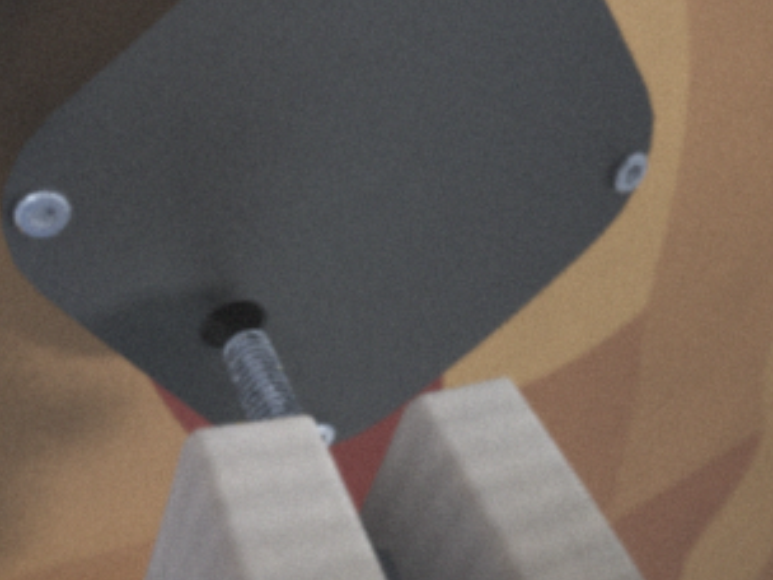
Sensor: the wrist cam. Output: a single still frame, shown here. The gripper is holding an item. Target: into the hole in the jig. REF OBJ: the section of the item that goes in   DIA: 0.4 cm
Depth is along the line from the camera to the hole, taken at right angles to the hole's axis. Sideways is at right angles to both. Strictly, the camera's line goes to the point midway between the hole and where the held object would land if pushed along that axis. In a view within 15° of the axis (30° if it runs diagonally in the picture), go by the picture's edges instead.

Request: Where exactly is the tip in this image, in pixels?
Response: (245, 346)
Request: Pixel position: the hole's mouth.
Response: (233, 327)
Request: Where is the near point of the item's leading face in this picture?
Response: (239, 332)
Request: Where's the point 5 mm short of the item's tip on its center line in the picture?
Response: (262, 387)
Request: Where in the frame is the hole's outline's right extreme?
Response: (263, 314)
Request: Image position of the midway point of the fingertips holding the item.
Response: (315, 516)
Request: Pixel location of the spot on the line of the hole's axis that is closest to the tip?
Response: (244, 351)
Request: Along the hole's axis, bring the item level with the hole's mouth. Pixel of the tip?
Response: (234, 322)
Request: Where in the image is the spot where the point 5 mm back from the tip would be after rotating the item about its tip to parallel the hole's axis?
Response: (263, 387)
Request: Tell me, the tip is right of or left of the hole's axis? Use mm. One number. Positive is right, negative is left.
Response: +0.3
